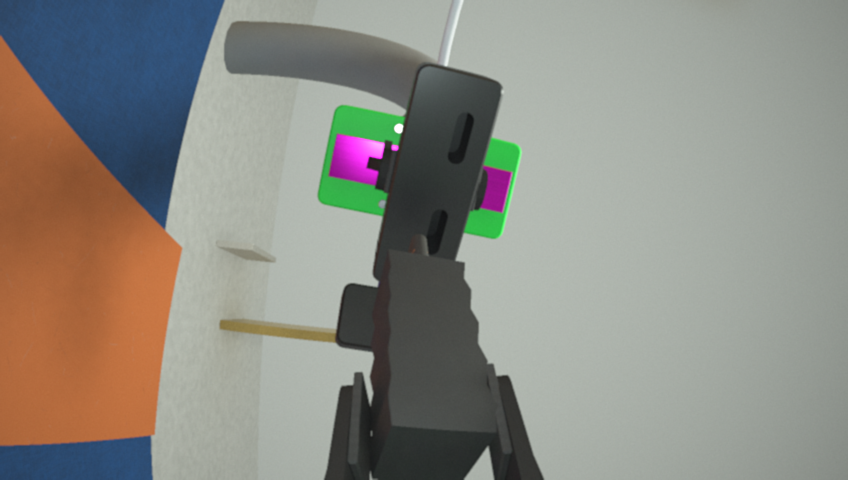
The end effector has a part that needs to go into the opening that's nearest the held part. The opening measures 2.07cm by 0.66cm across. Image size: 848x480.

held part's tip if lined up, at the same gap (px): (439, 258)

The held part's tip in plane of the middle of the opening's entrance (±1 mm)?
no

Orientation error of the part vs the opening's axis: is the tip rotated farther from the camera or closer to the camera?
closer

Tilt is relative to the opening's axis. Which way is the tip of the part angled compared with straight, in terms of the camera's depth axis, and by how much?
Toward the camera, 8°

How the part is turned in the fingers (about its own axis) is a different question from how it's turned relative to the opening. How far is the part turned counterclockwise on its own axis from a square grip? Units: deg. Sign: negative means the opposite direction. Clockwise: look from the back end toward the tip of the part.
-17
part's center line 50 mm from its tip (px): (422, 360)
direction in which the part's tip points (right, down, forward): [-0.06, -0.53, 0.84]
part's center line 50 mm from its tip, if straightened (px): (416, 342)
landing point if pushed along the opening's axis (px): (413, 229)
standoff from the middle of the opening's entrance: 23.2 mm

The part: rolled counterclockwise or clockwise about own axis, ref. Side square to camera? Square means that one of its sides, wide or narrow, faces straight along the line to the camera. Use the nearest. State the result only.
clockwise

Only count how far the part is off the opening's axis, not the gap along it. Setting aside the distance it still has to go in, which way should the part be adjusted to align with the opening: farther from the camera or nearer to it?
Farther

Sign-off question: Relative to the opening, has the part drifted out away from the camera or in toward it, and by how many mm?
In toward the camera, 2.3 mm
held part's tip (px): (414, 255)

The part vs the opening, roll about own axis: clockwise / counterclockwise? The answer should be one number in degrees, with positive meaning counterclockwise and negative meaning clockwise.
-1
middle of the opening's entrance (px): (435, 232)

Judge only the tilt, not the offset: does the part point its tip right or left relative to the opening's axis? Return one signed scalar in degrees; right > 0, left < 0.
-1

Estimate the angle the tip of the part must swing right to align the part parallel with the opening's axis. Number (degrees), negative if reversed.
1
